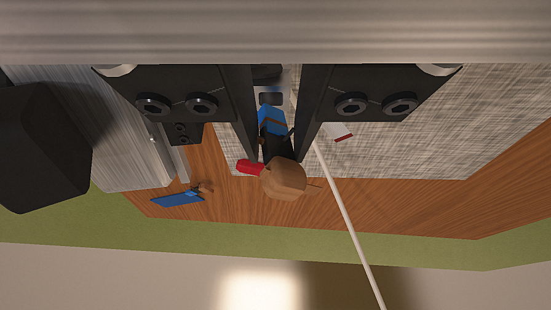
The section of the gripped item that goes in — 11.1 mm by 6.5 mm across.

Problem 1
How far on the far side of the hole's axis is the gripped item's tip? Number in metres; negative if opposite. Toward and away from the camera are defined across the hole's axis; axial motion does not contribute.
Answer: 0.000

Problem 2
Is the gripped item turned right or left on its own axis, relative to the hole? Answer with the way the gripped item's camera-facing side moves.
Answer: Right

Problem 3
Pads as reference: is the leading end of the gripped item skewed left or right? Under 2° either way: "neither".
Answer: Left

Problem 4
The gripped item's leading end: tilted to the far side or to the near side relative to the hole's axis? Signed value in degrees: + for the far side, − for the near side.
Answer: -7

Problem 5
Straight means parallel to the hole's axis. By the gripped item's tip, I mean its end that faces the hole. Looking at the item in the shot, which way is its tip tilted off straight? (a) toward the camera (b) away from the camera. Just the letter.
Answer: a

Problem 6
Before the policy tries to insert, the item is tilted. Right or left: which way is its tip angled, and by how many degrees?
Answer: Left, 9 degrees

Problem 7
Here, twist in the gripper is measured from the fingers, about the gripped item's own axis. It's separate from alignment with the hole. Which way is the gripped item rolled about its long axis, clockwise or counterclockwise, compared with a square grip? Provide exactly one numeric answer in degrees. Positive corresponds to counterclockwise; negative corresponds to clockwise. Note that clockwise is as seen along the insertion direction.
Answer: -32

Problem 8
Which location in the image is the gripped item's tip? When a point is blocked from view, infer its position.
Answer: [270, 111]

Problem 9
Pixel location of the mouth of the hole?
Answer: [270, 99]

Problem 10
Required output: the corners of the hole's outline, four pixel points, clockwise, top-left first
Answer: [258, 92], [283, 92], [282, 105], [259, 105]

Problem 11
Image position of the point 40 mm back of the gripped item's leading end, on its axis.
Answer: [285, 185]

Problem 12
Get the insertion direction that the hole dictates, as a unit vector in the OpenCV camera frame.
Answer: [0.00, -0.67, 0.74]

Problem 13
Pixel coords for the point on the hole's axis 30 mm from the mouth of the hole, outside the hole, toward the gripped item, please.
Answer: [269, 136]

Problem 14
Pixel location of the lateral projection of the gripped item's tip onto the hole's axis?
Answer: [270, 112]

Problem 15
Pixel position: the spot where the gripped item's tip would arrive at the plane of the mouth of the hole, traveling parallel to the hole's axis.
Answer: [270, 98]

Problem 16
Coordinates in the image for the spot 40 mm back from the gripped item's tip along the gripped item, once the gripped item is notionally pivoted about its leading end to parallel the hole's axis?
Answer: [268, 176]
